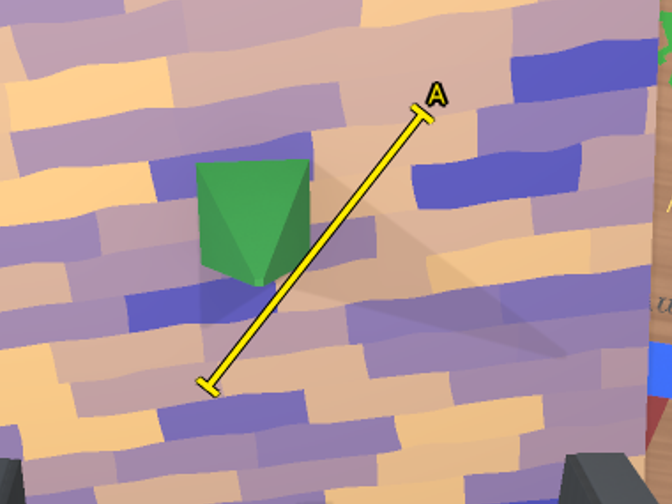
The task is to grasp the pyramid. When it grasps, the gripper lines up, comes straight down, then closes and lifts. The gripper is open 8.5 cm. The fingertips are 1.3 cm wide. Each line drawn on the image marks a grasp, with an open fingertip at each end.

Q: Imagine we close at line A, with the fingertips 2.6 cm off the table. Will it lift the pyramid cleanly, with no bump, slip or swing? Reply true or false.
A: false
